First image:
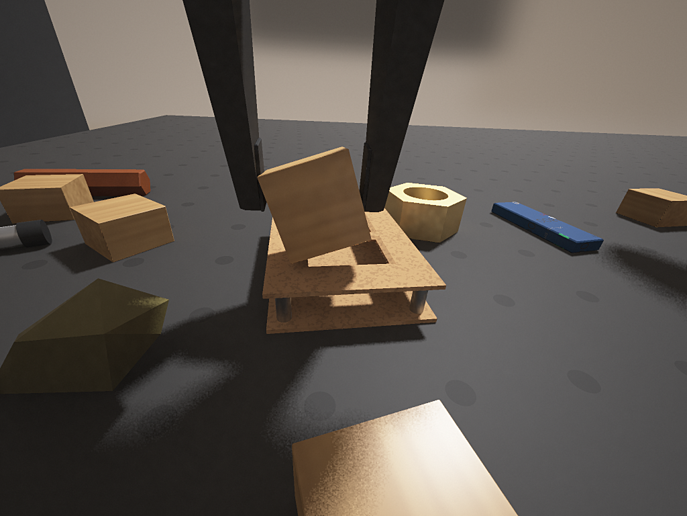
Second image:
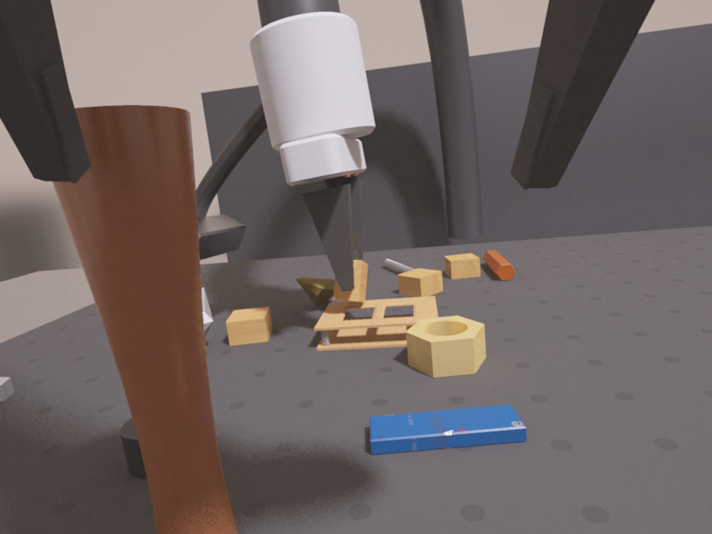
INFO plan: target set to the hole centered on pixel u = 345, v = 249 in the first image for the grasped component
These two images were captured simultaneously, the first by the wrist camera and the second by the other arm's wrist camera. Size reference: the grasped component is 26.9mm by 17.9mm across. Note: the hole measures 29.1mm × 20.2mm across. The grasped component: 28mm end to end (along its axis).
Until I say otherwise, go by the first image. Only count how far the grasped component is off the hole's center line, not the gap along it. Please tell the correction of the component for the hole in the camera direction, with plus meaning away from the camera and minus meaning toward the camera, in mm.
+8 mm

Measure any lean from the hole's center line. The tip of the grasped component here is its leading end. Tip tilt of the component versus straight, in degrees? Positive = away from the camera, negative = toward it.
-5.2°

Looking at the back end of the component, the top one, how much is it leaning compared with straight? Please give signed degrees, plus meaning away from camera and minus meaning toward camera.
+5.2°

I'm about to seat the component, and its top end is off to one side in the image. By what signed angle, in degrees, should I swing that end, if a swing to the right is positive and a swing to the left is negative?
18.5°

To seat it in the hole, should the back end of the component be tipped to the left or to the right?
right

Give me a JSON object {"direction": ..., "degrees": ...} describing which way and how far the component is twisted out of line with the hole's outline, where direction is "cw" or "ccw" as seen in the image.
{"direction": "cw", "degrees": 2.8}

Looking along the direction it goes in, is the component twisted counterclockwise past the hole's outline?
No.

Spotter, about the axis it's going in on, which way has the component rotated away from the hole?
Clockwise

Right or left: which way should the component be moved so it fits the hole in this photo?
right

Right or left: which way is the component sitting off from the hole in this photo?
left
